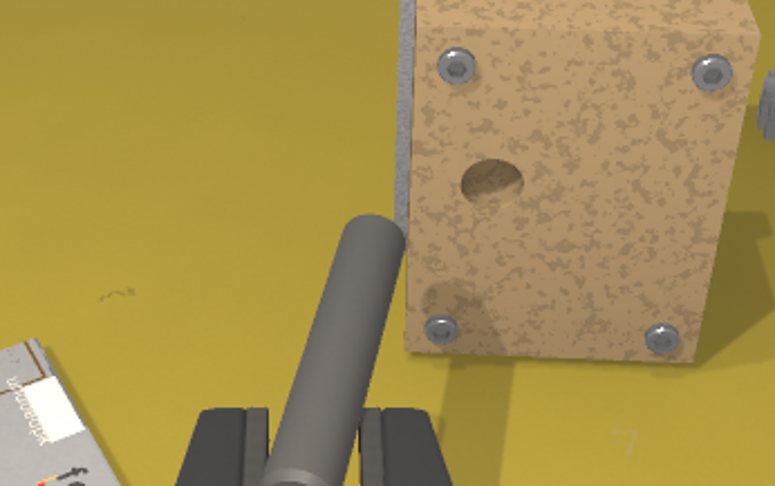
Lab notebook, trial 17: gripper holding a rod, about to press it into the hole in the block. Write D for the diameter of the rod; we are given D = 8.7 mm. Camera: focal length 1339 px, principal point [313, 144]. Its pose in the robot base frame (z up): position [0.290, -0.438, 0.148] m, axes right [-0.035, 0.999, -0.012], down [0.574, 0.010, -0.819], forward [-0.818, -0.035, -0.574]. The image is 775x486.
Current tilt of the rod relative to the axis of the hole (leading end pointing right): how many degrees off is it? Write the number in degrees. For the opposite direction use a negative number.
8
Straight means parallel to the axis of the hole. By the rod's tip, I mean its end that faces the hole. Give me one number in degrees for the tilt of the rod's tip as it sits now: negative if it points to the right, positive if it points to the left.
-8°
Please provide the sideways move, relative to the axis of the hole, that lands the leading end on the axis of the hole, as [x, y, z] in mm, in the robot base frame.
[0.6, 16.1, -0.1]
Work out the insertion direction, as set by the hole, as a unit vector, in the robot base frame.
[-1.00, 0.04, 0.00]
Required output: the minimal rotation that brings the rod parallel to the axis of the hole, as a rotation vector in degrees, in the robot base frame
[0, 1, 8]
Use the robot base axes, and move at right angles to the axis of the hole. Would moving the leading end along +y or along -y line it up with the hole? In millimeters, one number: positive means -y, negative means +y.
-16
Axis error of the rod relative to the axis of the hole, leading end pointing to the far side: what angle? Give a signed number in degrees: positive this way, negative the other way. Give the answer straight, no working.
1
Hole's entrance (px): [492, 184]
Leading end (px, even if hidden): [375, 236]
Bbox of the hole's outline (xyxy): [460, 159, 523, 209]
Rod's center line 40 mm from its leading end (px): [309, 457]
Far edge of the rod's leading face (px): [375, 256]
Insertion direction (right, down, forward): [0.07, -0.57, 0.82]
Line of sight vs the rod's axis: 39 degrees
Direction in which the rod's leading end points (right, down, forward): [0.22, -0.55, 0.80]
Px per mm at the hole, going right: 7.2
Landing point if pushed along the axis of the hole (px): [378, 180]
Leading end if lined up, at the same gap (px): [495, 241]
